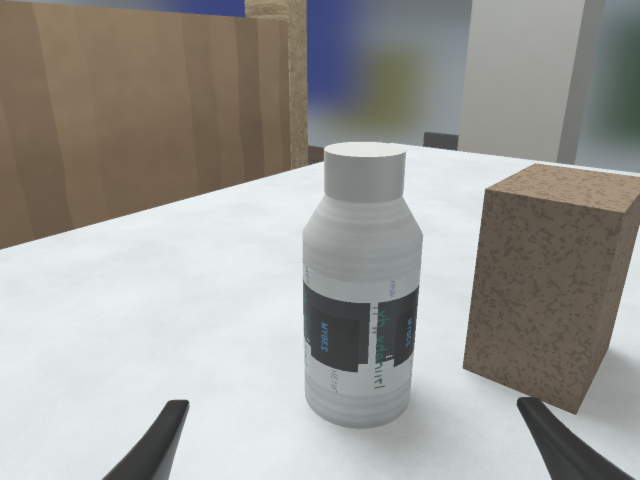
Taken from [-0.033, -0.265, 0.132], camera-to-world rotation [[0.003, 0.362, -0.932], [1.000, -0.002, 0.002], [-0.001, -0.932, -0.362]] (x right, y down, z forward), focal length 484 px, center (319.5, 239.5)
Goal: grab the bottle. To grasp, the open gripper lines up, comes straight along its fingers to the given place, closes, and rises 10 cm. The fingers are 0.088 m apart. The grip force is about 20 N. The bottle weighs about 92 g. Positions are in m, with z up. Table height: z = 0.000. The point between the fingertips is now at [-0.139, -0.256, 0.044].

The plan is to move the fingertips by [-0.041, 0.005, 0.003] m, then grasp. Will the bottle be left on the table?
Yes
